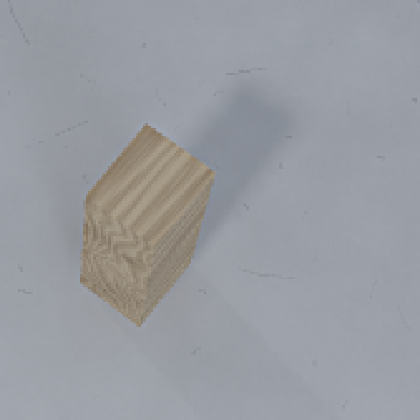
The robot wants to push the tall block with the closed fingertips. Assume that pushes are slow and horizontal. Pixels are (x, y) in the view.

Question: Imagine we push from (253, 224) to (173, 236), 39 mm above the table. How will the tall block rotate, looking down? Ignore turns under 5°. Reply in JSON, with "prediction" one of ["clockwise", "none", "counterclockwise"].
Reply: {"prediction": "none"}
